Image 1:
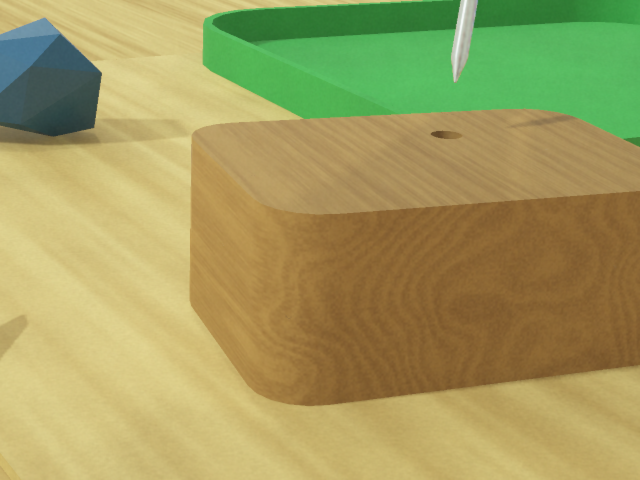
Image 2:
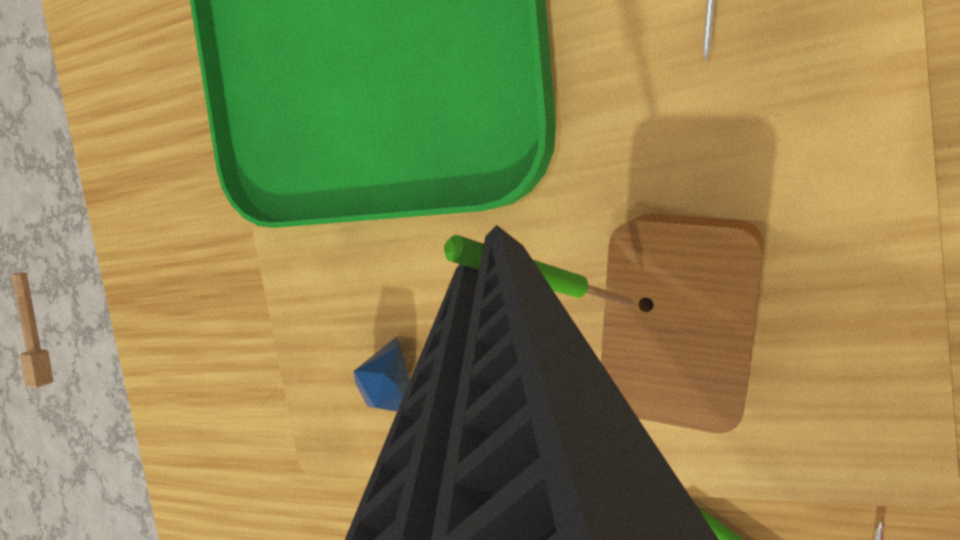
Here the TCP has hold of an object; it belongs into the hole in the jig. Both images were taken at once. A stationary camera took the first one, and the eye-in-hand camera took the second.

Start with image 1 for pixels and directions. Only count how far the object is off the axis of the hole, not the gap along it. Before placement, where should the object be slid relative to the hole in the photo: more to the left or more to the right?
It should be slid more to the left.
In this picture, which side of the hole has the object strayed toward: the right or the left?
It has strayed toward the right.
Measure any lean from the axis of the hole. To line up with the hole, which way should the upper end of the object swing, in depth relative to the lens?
Toward the lens
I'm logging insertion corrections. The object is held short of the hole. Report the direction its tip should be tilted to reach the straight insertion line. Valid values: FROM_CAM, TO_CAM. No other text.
FROM_CAM
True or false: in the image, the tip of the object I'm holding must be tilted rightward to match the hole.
True
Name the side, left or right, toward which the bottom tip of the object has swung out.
left
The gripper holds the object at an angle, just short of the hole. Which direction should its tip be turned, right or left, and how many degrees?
Right, 5 degrees
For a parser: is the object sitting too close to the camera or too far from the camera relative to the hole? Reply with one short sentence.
It is too far from the camera.
